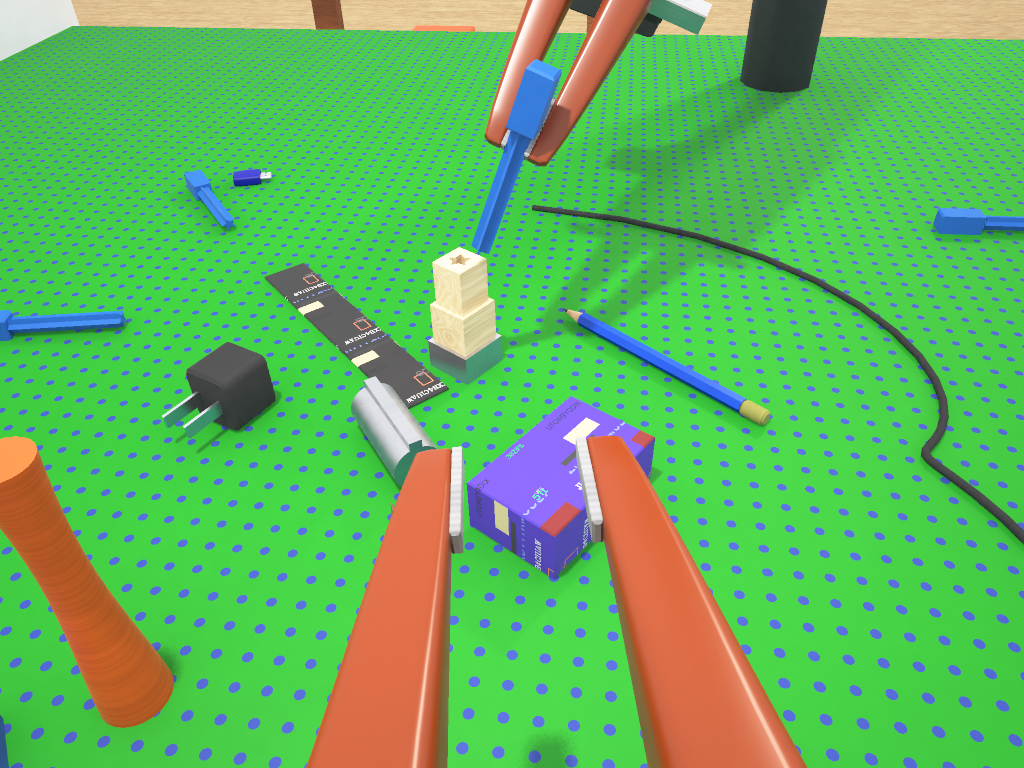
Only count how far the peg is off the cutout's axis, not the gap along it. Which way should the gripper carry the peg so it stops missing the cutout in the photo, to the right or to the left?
It should carry it to the left.
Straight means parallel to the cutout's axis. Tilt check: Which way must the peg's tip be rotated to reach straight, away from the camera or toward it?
The tip must be rotated 6° toward the camera.
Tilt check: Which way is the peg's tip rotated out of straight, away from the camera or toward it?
The tip is rotated 6° away from the camera.
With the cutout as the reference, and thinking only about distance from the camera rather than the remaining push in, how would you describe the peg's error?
Closer to the camera than the target
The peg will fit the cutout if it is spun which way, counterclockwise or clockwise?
clockwise
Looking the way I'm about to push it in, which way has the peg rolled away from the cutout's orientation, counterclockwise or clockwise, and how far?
Counterclockwise, 23°.
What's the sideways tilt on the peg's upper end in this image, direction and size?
Right, 19°
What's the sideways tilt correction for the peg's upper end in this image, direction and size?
Left, 19°
